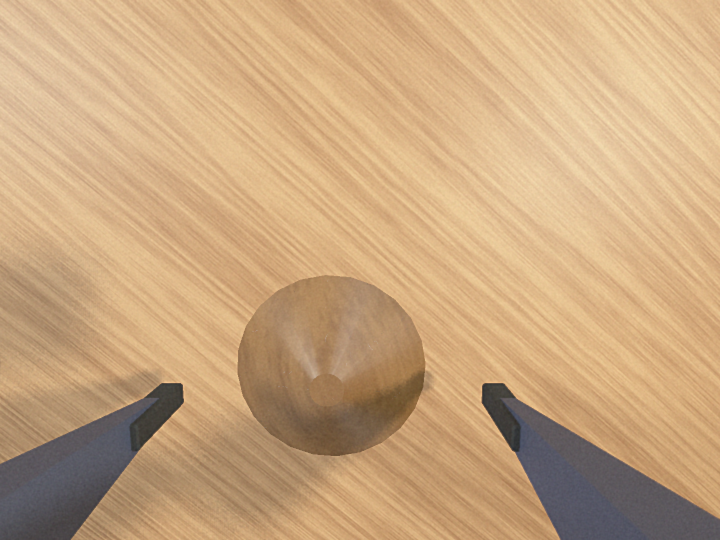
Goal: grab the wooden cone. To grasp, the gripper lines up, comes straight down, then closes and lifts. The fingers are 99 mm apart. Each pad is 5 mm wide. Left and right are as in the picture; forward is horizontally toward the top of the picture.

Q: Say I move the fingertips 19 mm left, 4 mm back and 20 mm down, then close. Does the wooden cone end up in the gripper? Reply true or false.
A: false

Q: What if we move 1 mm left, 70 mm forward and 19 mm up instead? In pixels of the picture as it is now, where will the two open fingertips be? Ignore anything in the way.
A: [134, 172] and [507, 171]

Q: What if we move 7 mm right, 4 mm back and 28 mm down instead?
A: [232, 373] and [479, 373]

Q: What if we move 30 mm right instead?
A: [273, 393] and [571, 393]

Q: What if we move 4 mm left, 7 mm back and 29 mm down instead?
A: [205, 378] and [450, 378]
